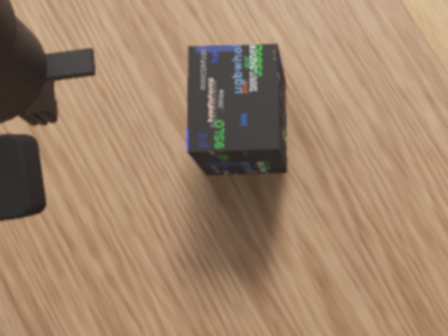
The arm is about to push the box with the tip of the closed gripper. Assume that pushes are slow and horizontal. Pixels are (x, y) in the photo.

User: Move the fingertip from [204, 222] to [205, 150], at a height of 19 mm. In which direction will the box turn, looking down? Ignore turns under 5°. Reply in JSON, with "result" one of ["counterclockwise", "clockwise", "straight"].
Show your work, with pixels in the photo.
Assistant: In the photo, it goes mostly up.
The center of mass is at [240, 112]. Projected to the push's height, it's at [243, 120].
The push's line passes left of the center of mass.
Pushing up, left of the center of mass, turns it clockwise.
Answer: {"result": "clockwise"}
